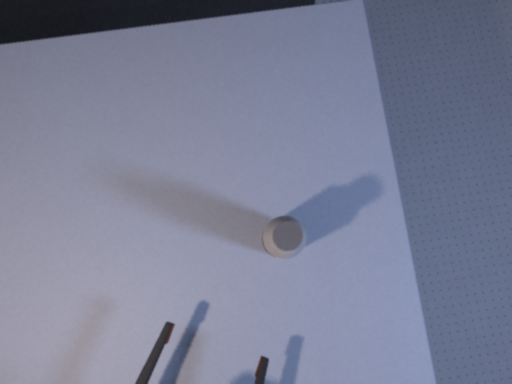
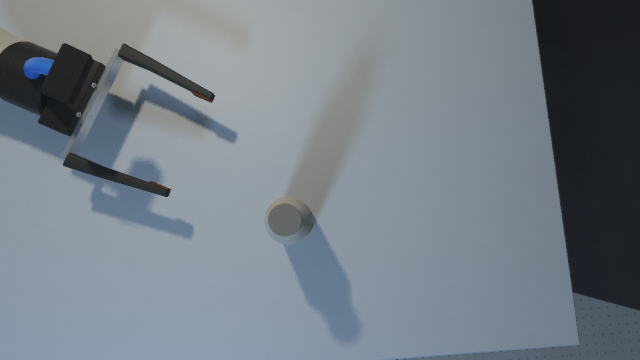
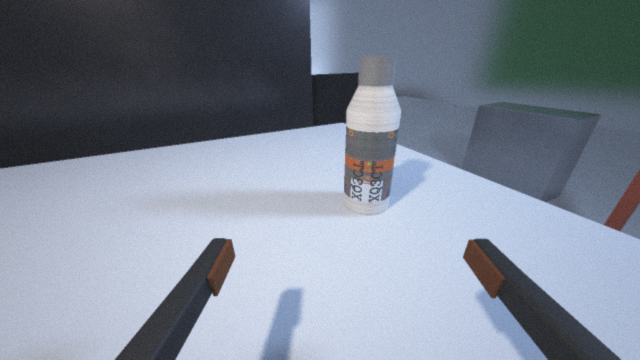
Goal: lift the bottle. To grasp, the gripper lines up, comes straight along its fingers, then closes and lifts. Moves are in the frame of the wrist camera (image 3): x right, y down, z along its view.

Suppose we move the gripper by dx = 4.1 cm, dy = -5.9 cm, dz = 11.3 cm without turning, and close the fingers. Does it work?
Yes.
